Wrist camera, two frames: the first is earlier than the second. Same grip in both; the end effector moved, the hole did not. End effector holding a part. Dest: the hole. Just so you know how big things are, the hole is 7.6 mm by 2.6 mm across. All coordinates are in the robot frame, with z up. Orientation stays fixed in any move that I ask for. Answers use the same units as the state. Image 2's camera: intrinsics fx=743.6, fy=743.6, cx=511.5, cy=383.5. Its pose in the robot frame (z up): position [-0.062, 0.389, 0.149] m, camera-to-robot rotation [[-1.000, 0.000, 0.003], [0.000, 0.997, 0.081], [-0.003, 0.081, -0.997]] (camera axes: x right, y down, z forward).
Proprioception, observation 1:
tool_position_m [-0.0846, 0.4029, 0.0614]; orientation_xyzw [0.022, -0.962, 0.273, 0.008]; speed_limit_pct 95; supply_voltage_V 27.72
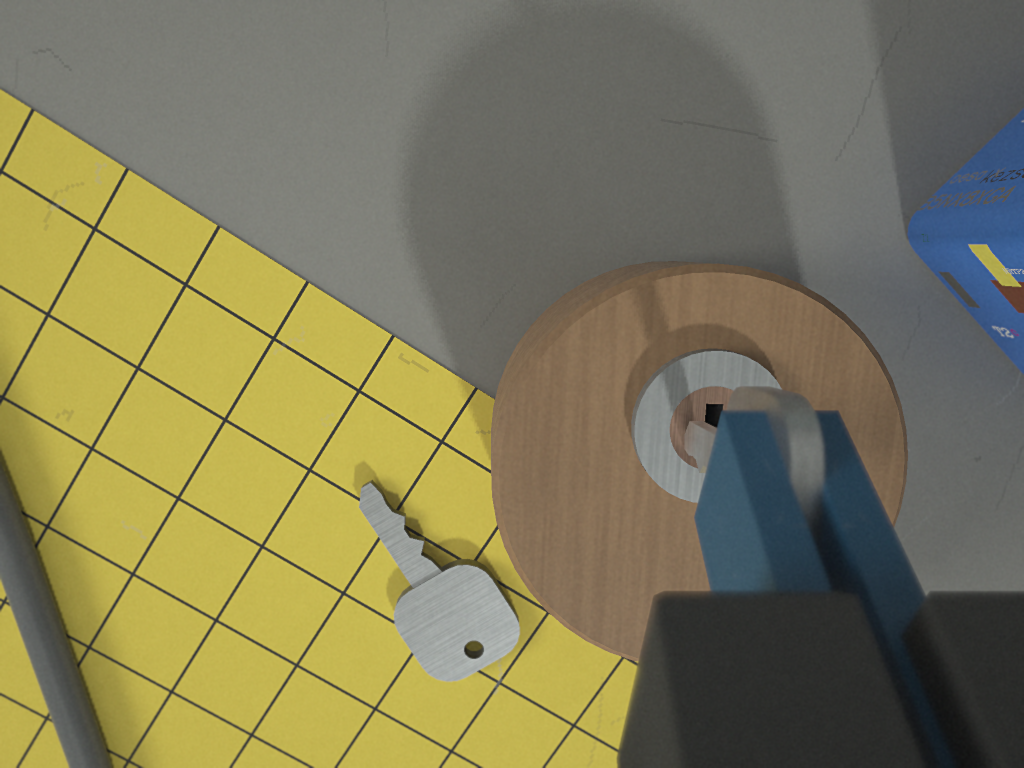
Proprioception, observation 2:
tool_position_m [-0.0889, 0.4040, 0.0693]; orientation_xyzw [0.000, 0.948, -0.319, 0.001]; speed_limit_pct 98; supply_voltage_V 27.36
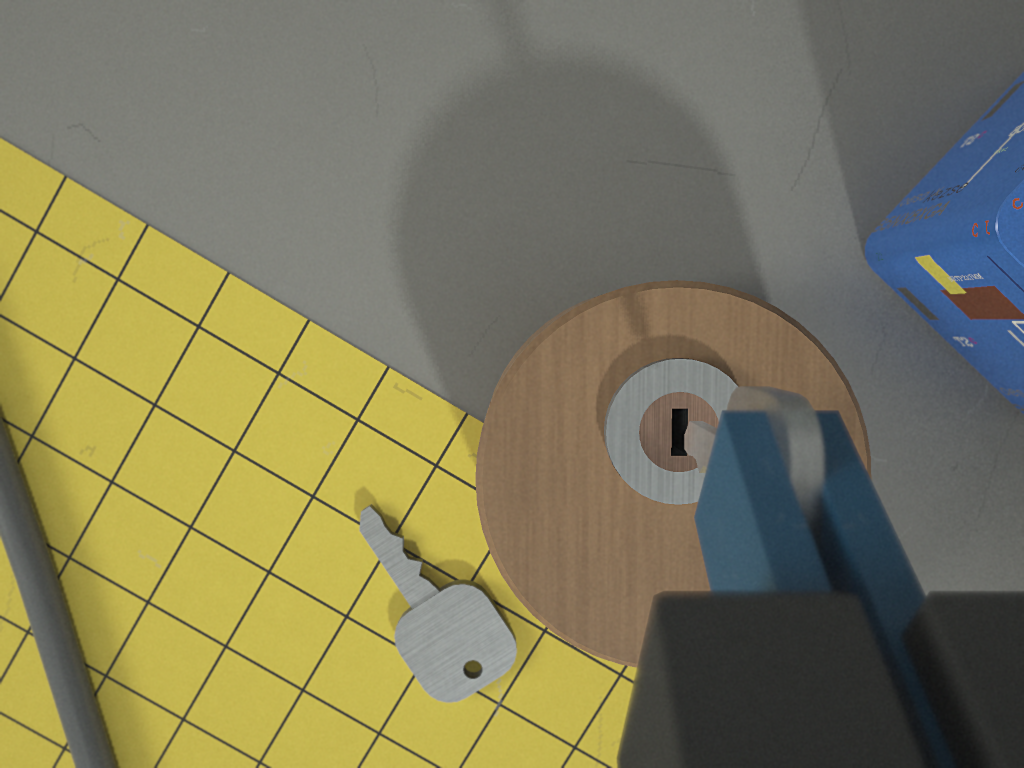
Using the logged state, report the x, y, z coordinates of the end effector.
[-0.0889, 0.4040, 0.0693]

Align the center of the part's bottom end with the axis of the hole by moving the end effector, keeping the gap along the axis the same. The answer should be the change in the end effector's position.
[0.0000, -0.0003, 0.0000]
